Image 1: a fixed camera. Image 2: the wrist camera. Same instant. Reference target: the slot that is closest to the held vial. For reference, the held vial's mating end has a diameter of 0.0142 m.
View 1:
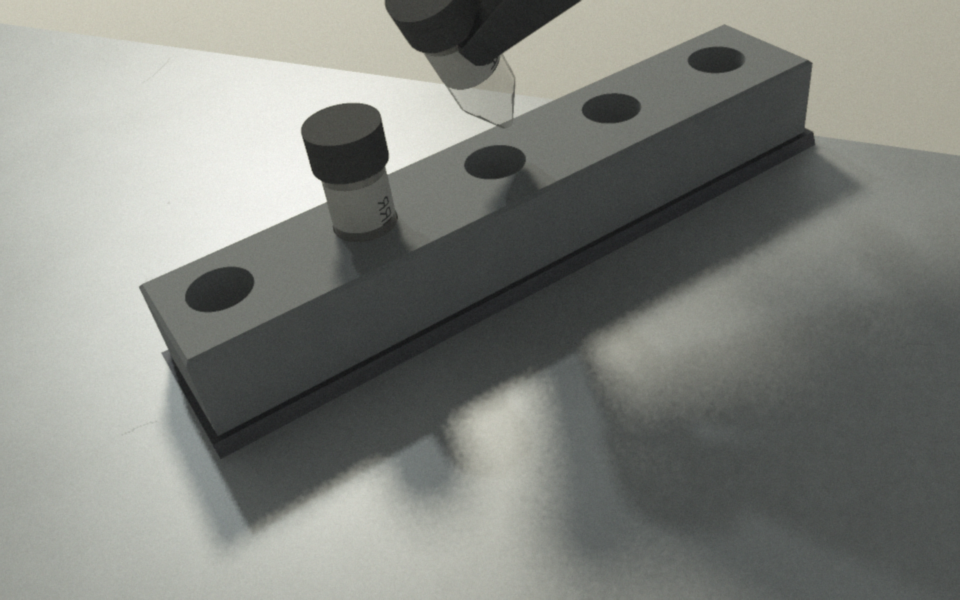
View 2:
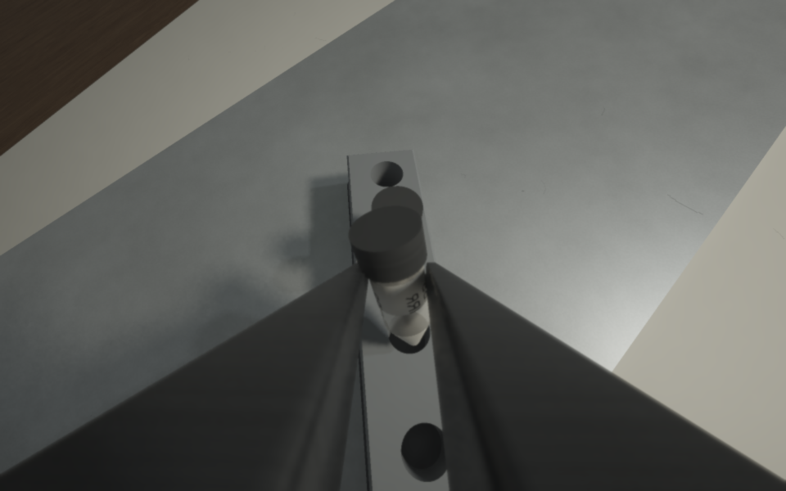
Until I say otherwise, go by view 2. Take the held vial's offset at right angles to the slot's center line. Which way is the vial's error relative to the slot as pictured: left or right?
Right

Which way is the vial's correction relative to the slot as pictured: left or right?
Left

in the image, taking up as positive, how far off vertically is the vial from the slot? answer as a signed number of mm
-5 mm

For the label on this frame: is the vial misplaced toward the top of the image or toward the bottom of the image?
Bottom

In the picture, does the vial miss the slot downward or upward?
It misses downward in the picture.

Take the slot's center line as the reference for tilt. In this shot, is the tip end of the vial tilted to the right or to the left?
It's tilted to the right.

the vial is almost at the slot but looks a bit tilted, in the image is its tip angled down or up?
its tip is angled down.

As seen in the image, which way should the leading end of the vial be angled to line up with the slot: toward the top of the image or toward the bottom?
top

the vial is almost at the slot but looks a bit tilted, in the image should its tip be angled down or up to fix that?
its tip should be angled up.
